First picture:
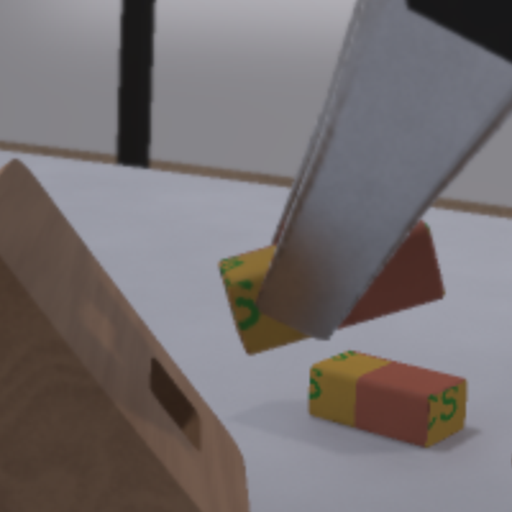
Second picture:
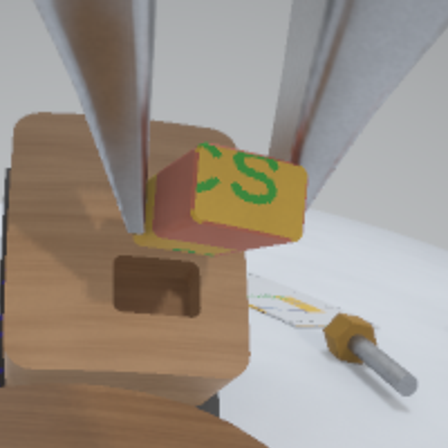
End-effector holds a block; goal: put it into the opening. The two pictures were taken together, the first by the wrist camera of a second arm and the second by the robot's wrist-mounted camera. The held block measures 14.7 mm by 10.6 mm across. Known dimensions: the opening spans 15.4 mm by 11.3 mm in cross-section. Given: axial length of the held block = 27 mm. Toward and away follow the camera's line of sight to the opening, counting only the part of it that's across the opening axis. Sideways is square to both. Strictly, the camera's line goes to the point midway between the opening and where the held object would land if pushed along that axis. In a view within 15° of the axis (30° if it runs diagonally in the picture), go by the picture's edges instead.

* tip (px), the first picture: (231, 307)
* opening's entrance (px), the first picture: (175, 402)
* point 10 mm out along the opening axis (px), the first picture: (235, 360)
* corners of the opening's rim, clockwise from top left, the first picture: (152, 353), (200, 415), (201, 456), (148, 389)
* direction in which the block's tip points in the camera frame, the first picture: [-0.94, 0.28, -0.20]
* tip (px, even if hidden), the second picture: (180, 220)
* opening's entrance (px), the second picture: (157, 285)
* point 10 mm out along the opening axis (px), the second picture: (170, 262)
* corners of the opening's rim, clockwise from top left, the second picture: (112, 254), (199, 262), (201, 318), (112, 311)
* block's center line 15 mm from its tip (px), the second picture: (215, 205)
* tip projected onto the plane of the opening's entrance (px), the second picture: (160, 256)
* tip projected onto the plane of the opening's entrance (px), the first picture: (148, 366)
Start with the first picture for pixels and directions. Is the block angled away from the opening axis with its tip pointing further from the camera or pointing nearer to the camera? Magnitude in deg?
nearer, 10 degrees
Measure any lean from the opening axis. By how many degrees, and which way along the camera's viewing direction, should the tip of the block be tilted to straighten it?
10° away from the camera
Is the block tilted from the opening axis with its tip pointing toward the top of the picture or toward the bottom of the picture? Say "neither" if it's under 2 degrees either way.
up
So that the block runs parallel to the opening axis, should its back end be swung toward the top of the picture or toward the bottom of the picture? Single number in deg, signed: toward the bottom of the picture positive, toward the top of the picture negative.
-18
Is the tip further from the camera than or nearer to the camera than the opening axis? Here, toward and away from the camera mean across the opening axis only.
nearer
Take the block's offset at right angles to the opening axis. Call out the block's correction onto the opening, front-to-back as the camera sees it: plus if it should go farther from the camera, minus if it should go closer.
+1 mm
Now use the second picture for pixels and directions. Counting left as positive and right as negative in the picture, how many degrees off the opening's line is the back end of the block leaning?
-13°
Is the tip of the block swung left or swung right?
It's swung left.
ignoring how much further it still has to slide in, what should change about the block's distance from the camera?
make it closer
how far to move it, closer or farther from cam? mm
closer, 6 mm
